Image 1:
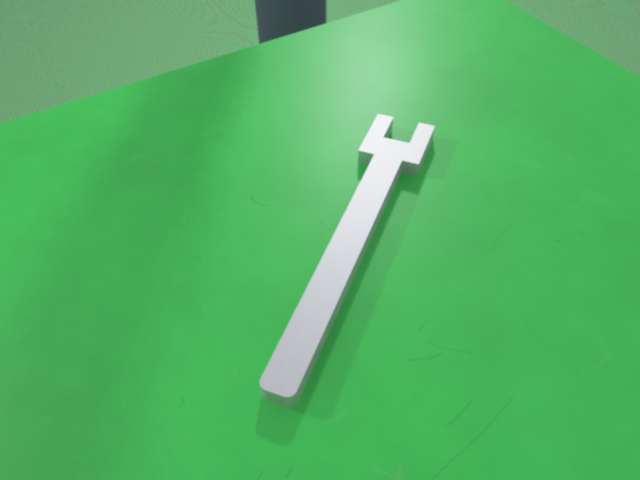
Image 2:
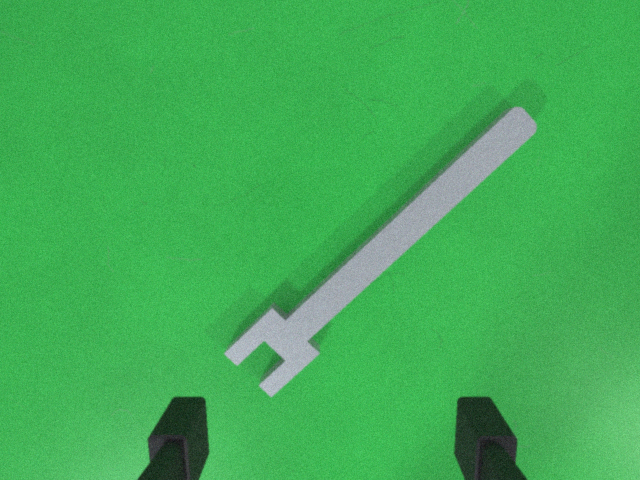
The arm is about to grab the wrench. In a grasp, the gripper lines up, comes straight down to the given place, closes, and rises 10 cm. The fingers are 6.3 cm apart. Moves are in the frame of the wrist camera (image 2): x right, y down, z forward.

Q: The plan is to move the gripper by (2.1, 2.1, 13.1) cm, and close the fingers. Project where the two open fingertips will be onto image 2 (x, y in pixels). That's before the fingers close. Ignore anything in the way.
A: (305, 366) and (421, 366)

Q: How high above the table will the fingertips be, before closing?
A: 0.4 cm

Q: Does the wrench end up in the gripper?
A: No.

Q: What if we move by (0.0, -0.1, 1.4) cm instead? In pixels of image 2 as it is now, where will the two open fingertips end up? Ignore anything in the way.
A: (220, 401) and (440, 401)

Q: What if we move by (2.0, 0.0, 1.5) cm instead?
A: (290, 405) and (510, 405)

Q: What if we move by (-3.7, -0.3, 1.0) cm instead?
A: (83, 399) and (308, 399)

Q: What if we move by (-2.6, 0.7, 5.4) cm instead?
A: (173, 384) and (341, 384)

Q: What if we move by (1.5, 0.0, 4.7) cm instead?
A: (280, 372) and (457, 372)

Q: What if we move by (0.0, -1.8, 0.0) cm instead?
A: (208, 353) and (455, 353)

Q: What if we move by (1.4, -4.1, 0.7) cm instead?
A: (266, 264) and (500, 262)
